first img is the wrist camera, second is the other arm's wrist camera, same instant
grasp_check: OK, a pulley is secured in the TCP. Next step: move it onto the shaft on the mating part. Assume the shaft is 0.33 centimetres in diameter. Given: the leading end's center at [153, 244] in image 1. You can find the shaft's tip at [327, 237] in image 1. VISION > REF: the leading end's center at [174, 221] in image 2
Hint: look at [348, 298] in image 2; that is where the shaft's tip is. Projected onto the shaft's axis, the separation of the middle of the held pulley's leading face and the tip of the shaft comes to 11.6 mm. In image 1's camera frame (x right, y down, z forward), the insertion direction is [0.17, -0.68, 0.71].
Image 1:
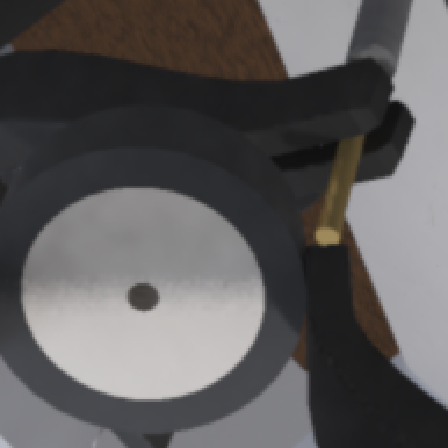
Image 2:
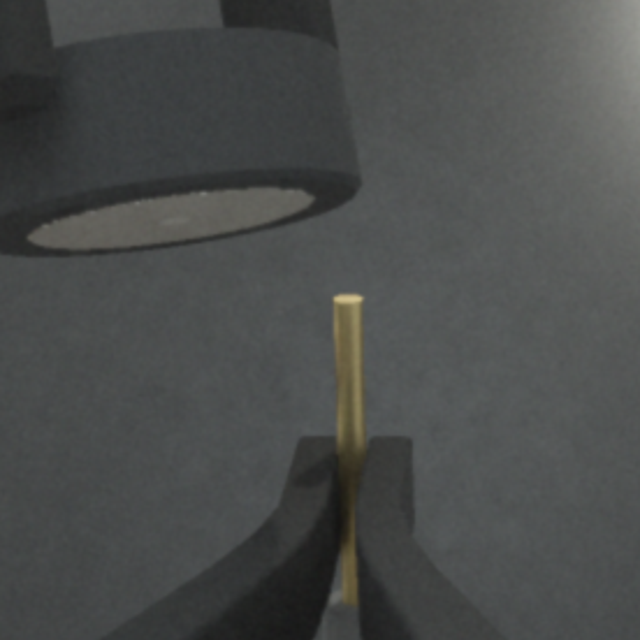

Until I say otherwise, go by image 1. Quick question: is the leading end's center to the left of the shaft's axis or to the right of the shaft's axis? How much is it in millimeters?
21.0 mm left

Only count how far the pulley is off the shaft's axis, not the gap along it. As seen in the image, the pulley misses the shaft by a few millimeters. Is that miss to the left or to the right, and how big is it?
To the left, 21.0 mm
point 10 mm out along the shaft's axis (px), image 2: [345, 210]

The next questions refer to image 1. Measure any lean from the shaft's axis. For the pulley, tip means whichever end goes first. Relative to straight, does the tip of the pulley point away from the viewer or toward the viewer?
away
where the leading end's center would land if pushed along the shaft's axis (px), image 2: [181, 332]
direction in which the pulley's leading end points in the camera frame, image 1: [-0.02, -0.43, 0.90]

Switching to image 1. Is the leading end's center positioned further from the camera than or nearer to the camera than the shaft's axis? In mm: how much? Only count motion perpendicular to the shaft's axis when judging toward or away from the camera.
1.2 mm nearer
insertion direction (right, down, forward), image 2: [-0.01, 0.95, 0.30]
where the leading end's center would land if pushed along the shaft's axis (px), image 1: [177, 183]
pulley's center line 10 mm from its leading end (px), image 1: [146, 282]
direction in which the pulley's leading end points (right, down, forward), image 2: [0.17, 0.98, -0.02]
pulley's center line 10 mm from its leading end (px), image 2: [157, 122]

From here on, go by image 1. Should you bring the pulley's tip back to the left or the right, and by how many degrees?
The right, 6°

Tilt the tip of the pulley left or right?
Right
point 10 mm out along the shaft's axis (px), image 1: [313, 291]
